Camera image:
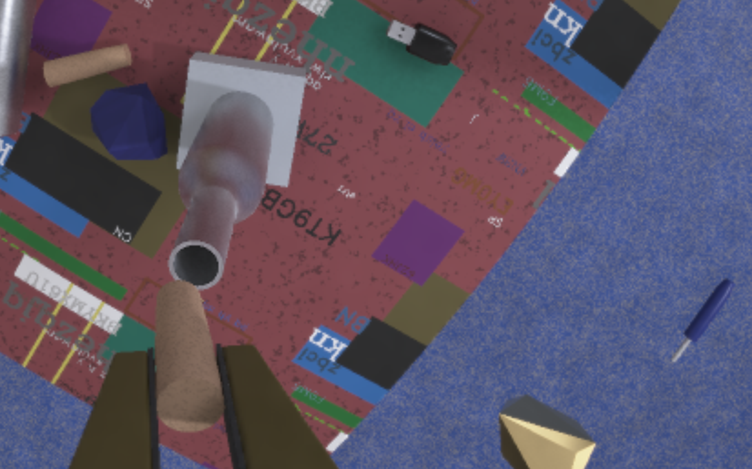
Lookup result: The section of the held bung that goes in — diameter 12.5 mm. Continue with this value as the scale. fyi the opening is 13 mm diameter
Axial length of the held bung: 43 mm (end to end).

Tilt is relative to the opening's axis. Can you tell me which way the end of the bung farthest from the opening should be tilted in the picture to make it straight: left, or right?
Left

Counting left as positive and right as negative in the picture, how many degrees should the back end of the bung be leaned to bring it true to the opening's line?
11°

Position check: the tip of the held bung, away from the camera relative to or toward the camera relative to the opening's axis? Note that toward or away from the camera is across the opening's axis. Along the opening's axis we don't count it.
toward

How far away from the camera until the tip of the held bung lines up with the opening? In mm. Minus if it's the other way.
6
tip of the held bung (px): (178, 299)
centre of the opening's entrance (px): (196, 265)
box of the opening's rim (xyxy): [173, 245, 218, 285]
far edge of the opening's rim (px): (189, 284)
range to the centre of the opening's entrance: 21.1 cm
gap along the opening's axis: 31 mm
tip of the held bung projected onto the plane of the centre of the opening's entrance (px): (195, 246)
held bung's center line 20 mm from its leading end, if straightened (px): (164, 343)
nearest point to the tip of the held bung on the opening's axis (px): (178, 320)
